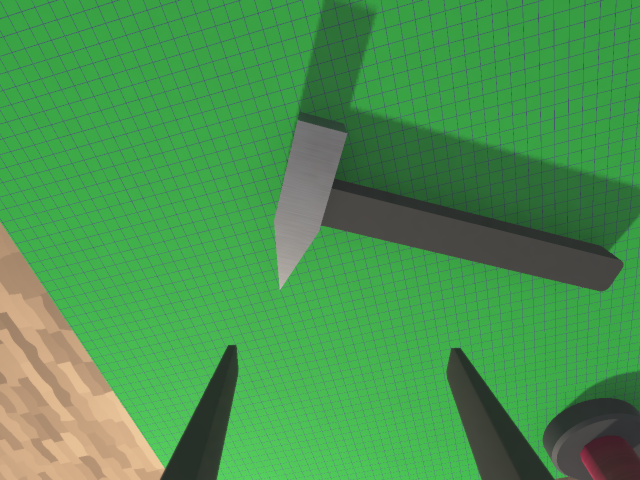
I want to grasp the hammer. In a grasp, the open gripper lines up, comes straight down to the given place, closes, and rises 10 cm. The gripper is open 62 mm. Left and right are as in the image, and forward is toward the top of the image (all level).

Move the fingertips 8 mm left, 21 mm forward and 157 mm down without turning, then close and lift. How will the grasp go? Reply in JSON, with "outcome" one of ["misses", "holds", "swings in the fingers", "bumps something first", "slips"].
{"outcome": "swings in the fingers"}

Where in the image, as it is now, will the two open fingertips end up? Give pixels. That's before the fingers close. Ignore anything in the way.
[264, 150] and [366, 152]
